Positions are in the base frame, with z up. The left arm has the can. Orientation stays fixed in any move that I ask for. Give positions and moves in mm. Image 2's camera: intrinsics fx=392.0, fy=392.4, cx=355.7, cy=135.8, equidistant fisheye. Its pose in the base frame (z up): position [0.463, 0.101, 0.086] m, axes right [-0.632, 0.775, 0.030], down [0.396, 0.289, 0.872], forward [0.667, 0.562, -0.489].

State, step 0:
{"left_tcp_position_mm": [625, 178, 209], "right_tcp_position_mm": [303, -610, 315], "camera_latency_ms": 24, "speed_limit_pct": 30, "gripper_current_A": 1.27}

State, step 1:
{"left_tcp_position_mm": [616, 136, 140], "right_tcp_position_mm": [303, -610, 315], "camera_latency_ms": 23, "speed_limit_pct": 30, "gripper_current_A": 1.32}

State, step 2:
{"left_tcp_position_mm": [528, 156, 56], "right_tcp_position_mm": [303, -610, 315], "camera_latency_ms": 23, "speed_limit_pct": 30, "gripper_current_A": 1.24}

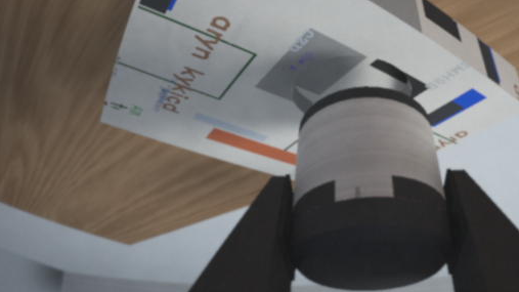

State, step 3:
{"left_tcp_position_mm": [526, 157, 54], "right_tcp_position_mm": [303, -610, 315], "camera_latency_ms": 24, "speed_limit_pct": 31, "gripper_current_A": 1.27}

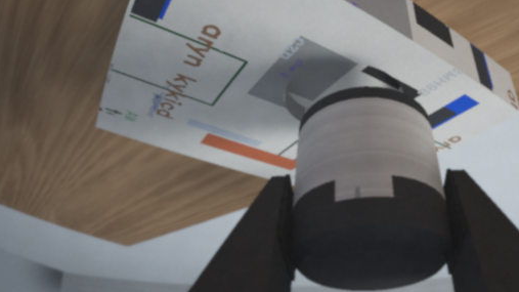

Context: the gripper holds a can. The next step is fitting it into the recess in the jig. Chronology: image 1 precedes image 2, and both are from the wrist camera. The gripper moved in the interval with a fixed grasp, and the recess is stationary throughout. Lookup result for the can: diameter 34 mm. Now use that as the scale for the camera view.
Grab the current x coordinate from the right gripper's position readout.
303
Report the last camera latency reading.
24 ms
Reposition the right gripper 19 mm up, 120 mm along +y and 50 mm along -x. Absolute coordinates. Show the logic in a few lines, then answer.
Now at [303, -610, 315]
Move by [-50, 120, 19]
x: 303 - 50 = 253
y: -610 + 120 = -490
z: 315 + 19 = 334
=> [253, -490, 334]
